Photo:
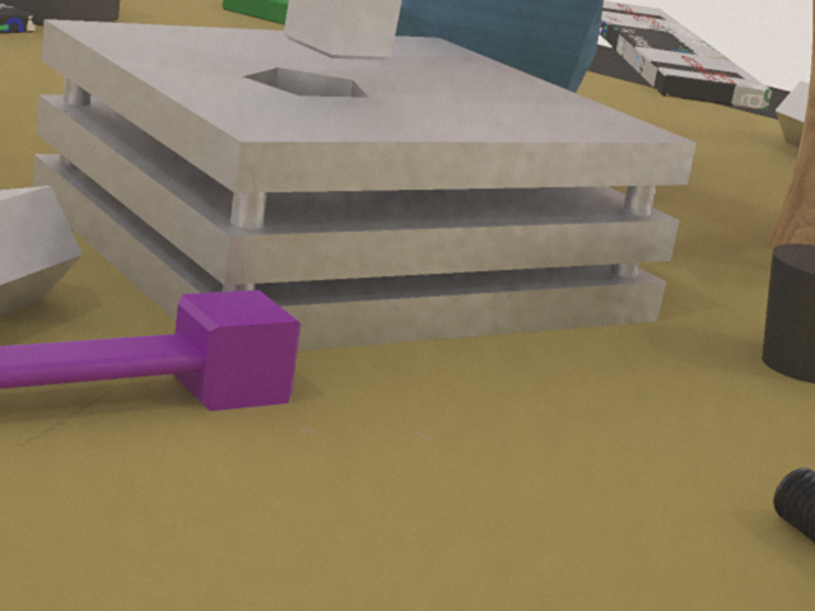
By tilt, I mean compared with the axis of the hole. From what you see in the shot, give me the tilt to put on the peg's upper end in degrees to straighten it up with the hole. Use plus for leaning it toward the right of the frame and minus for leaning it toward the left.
-2°
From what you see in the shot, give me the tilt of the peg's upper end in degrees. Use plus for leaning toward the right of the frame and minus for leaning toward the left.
2°
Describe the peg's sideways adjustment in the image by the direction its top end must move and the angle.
Left, 2°
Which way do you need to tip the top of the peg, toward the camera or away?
away
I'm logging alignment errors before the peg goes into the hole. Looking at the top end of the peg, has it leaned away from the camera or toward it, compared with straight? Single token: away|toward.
toward
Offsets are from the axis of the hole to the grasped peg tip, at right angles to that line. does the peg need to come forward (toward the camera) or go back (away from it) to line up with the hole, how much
forward, 2.8 mm
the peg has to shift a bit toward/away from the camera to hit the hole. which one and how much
toward, 2.8 mm
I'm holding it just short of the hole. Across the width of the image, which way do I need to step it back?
To the left.
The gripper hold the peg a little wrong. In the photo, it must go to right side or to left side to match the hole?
Left side
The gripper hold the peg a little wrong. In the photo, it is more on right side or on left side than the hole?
Right side
